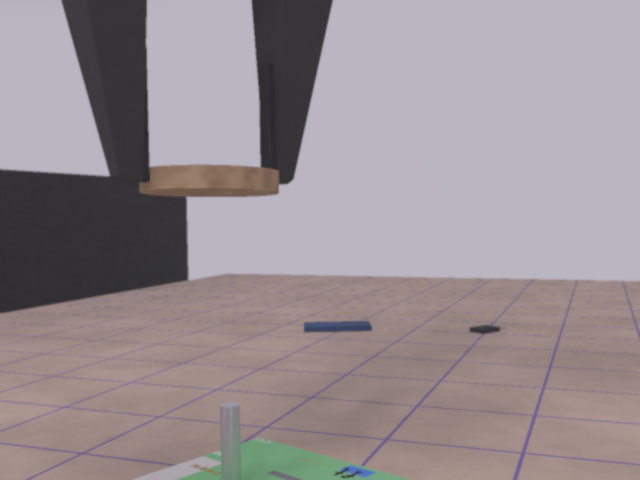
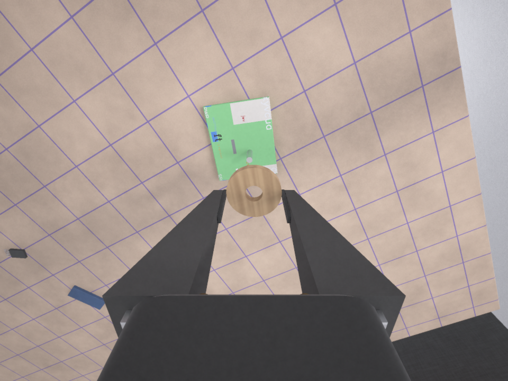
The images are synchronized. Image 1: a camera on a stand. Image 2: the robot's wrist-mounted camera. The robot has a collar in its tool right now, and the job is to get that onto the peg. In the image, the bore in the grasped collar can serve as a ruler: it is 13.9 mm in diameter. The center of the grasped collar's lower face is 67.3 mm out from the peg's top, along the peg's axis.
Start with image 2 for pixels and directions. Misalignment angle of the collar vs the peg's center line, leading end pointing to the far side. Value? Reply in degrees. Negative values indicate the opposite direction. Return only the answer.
-1
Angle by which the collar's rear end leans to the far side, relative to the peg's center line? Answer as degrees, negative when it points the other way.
1
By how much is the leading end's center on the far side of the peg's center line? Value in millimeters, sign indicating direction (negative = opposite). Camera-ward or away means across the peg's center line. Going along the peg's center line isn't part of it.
1.1
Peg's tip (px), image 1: [229, 404]
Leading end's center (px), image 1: [210, 193]
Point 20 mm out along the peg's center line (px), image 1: [228, 342]
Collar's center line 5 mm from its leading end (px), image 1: [210, 177]
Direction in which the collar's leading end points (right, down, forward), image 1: [0.00, 1.00, 0.00]
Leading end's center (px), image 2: [254, 189]
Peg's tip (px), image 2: [249, 160]
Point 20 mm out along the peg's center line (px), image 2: [249, 166]
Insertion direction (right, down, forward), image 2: [0.00, -0.45, 0.89]
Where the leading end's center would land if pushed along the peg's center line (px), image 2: [254, 161]
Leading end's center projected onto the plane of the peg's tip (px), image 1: [214, 406]
